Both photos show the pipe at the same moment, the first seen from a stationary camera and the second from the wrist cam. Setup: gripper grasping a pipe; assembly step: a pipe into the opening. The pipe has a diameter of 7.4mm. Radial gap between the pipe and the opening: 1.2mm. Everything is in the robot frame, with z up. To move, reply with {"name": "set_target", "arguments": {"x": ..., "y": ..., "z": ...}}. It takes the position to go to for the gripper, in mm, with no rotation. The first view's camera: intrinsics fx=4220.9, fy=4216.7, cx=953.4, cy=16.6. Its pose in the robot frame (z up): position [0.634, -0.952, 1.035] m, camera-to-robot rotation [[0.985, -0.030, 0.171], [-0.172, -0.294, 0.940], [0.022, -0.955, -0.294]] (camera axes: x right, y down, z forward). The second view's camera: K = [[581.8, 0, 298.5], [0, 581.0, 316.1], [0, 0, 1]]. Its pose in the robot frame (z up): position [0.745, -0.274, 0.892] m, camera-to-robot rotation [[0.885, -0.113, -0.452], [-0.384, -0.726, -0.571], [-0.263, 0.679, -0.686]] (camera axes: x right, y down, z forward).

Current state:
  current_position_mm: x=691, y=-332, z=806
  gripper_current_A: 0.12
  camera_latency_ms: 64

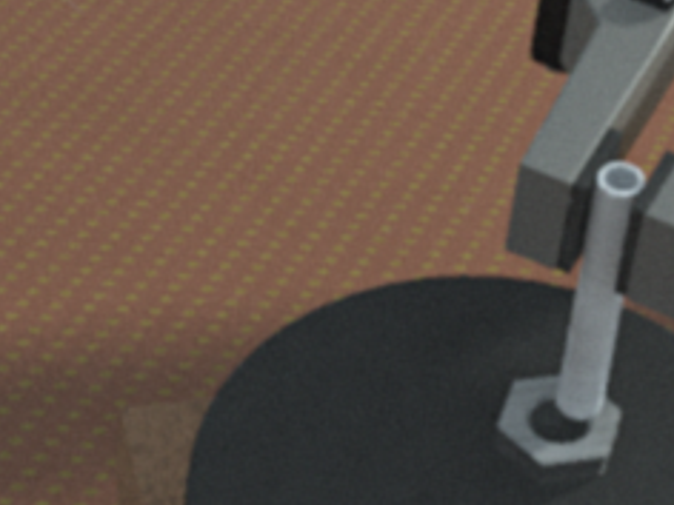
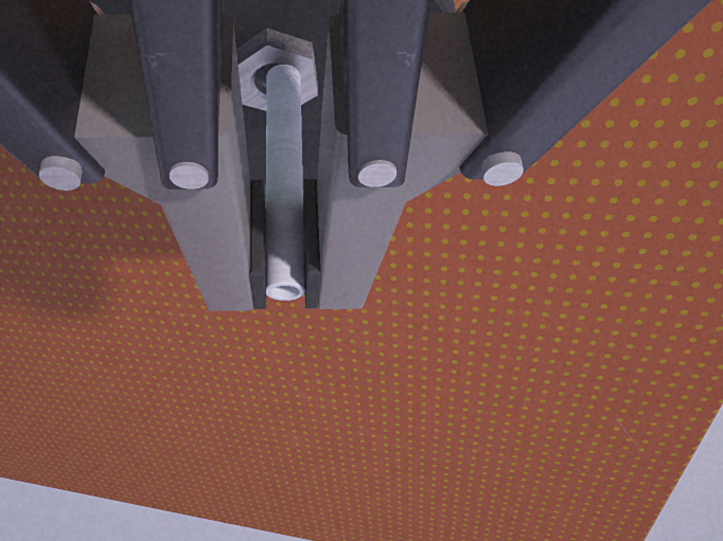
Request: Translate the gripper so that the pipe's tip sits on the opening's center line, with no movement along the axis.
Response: {"name": "set_target", "arguments": {"x": 688, "y": -334, "z": 805}}
